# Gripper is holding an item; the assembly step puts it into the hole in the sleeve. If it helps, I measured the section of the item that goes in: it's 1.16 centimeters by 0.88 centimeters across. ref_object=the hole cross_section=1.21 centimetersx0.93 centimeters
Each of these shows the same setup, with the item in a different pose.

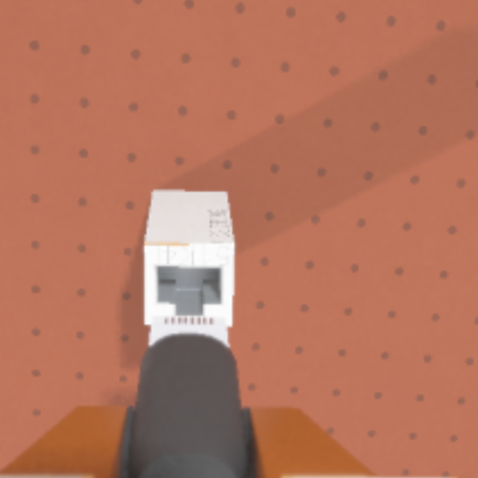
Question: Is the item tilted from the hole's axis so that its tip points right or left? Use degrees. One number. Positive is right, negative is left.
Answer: 0
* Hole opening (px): [189, 285]
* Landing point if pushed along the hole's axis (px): [189, 285]

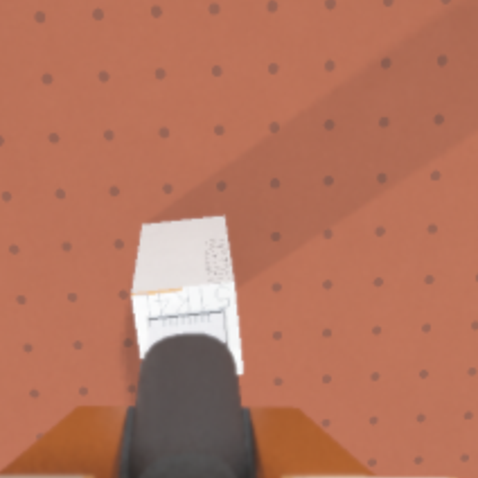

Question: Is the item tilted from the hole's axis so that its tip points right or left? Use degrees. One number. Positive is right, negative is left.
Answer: 0
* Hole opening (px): [188, 335]
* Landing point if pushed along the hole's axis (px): [188, 335]

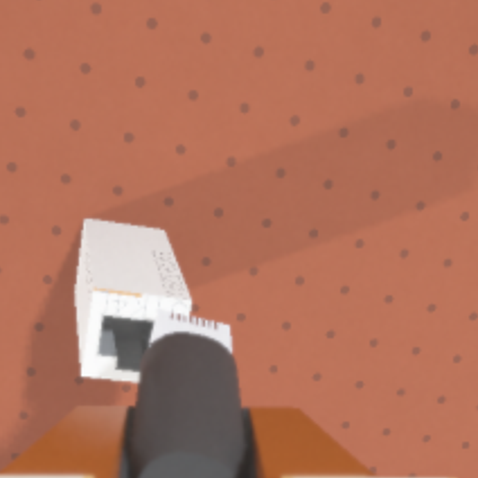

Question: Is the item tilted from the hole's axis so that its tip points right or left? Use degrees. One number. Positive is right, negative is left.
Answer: 7
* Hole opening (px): [136, 339]
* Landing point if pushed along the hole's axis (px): [184, 321]

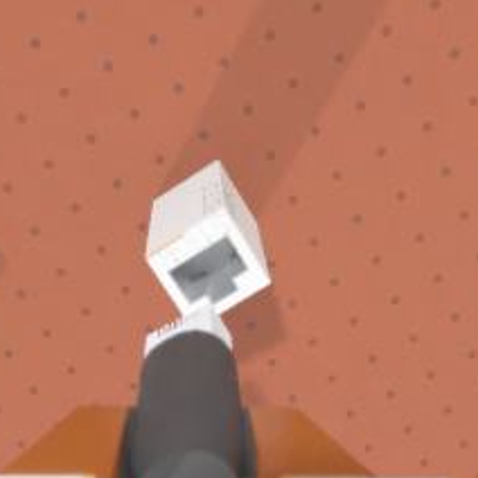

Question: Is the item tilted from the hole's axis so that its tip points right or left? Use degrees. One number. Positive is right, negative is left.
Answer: 0
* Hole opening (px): [208, 270]
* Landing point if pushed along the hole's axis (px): [189, 298]
